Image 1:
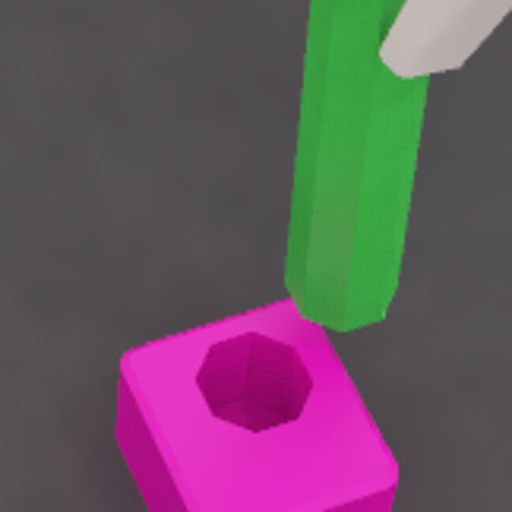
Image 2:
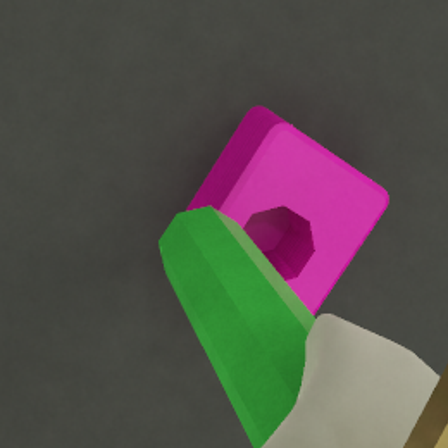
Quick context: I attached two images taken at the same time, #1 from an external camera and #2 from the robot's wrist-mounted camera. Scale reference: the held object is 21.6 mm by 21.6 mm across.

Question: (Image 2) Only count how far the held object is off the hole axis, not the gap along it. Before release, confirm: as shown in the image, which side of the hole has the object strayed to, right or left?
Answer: Left

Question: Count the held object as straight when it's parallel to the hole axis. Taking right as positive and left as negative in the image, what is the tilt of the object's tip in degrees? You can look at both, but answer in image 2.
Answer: -2°

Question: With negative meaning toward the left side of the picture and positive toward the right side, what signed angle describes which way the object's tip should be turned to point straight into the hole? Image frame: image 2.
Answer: +2°

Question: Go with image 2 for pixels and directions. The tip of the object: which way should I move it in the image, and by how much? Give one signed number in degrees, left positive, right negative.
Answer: -2°

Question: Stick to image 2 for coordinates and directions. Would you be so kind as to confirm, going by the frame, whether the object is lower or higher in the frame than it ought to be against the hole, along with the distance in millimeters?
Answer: Higher, 6.4 mm

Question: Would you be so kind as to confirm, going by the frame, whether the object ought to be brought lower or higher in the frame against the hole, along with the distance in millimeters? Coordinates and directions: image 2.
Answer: Lower, 6.4 mm

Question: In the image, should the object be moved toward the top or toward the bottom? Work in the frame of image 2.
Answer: Bottom
